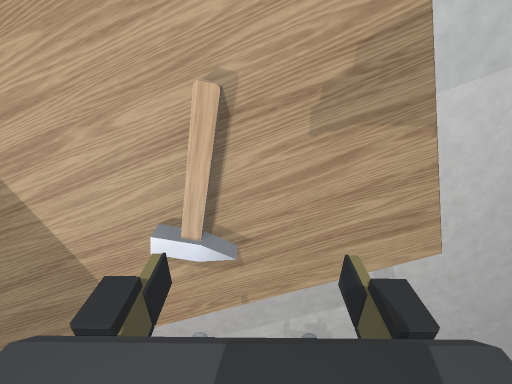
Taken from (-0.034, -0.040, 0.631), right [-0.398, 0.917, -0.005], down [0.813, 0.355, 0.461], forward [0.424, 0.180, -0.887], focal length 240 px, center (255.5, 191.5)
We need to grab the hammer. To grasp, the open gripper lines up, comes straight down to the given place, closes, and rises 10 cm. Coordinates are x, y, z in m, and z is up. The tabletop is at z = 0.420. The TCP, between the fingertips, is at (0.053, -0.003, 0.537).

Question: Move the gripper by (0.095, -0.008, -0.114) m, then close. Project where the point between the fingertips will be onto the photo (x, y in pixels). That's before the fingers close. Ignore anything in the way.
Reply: (215, 248)

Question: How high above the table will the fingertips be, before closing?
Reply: 0.003 m

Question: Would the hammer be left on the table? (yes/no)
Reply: yes
